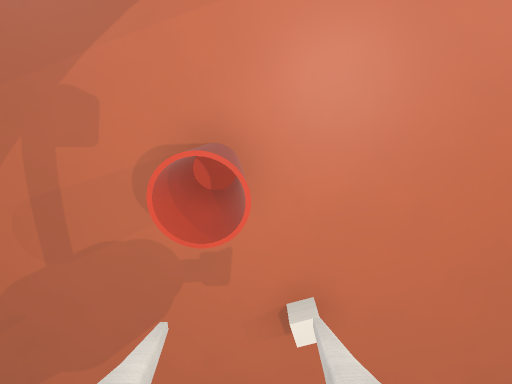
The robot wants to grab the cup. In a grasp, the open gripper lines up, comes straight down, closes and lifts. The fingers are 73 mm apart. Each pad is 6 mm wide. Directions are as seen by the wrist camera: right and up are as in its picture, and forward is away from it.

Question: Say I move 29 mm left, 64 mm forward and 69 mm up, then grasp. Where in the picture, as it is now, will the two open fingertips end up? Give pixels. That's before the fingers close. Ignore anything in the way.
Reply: (153, 190) and (255, 187)

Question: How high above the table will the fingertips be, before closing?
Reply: 66 mm

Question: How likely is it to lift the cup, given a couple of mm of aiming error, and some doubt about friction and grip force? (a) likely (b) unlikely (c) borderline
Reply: a
